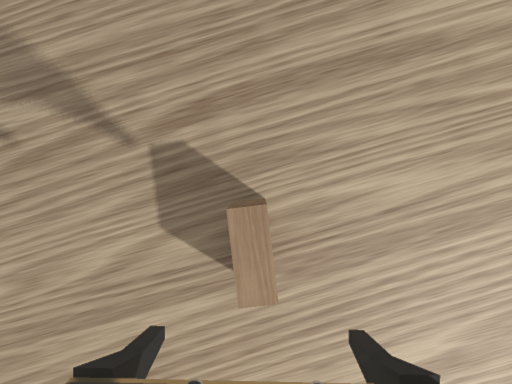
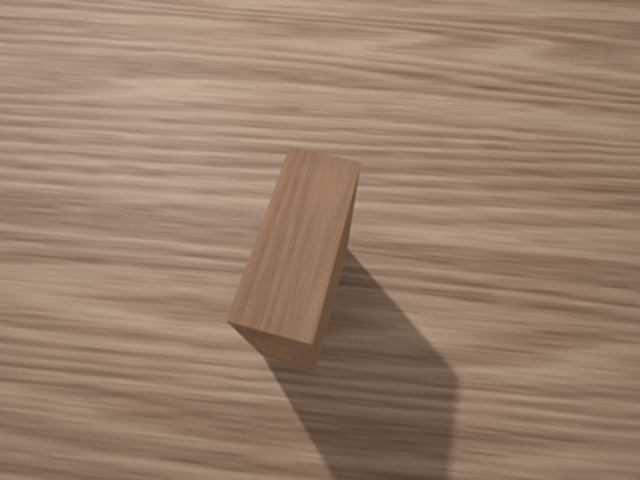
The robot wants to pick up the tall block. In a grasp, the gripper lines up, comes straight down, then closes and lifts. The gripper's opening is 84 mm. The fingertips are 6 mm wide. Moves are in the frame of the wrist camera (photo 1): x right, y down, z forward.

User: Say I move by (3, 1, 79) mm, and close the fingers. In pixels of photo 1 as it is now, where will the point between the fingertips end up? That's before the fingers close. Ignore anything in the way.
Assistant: (260, 290)

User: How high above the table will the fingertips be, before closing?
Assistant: 90 mm

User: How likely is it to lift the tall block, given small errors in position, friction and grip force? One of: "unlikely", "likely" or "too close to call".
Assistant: unlikely
